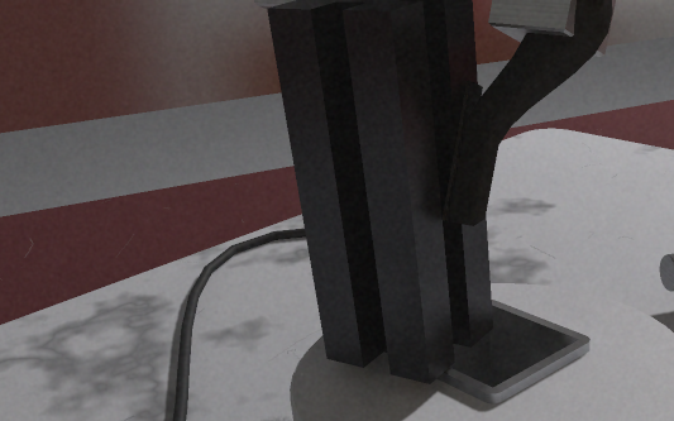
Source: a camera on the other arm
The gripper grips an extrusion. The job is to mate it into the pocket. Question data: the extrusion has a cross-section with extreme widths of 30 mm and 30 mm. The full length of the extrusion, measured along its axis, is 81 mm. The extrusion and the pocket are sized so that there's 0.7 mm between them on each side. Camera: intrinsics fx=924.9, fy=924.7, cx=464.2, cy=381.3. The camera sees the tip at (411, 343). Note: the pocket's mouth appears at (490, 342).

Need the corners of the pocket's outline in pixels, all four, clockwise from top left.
(402, 345), (488, 303), (579, 339), (492, 387)
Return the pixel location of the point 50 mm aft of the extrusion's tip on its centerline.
(388, 144)
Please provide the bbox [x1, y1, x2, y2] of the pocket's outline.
[402, 303, 579, 387]
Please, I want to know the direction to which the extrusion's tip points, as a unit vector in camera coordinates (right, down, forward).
[0.07, 0.86, 0.51]
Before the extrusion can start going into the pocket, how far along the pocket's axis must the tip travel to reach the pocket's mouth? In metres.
0.0014 m
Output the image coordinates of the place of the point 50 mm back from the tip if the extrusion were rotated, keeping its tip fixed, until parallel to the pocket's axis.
(396, 143)
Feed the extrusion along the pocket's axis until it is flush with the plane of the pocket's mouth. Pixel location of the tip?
(411, 347)
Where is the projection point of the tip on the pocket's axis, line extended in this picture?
(490, 337)
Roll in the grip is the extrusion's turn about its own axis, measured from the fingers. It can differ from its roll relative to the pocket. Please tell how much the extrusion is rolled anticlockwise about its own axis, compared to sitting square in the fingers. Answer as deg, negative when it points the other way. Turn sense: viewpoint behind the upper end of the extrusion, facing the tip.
1
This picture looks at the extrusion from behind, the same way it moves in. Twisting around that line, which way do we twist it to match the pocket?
Clockwise.
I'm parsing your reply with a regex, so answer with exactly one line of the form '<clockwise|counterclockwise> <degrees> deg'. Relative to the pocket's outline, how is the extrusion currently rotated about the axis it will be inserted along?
counterclockwise 15 deg
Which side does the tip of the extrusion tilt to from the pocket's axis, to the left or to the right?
Right
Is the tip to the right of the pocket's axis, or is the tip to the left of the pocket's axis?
Left
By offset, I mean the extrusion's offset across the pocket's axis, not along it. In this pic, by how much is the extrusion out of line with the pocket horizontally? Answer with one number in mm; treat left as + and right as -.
+19.8 mm
